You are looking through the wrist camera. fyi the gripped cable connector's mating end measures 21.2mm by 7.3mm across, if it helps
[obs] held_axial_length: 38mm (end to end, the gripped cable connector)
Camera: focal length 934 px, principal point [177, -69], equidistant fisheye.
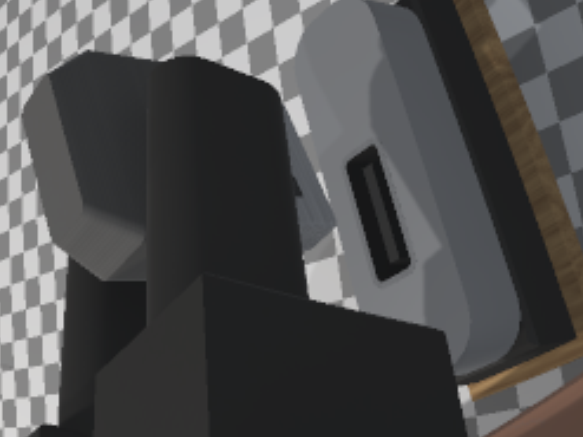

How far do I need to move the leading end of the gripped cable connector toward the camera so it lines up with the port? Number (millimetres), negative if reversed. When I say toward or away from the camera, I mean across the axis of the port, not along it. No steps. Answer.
-7.4

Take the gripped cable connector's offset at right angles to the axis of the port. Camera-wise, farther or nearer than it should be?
Nearer

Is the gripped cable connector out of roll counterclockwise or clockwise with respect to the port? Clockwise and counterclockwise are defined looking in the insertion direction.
counterclockwise

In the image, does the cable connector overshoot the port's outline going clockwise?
No.

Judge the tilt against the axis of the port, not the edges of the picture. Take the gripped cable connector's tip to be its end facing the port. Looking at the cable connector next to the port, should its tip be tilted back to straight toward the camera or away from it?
Its tip should be tilted back toward the camera.

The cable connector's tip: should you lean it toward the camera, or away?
toward

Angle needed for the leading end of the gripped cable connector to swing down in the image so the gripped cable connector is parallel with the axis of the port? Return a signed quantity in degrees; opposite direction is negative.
1

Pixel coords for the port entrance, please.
[377, 212]

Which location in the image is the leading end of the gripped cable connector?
[295, 175]

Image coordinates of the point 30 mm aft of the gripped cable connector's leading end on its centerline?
[110, 162]

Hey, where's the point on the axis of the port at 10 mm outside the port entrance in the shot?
[331, 211]

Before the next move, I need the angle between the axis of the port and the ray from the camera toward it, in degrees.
45 degrees

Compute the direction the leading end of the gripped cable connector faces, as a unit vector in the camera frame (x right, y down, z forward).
[0.82, 0.20, 0.54]

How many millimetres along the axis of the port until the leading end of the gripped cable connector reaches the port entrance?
23.7 mm

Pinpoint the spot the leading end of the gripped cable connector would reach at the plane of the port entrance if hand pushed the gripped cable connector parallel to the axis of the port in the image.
[412, 181]

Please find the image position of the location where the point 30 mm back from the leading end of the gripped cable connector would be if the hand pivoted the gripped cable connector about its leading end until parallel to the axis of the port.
[105, 159]

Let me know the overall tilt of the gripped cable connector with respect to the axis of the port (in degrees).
2 degrees
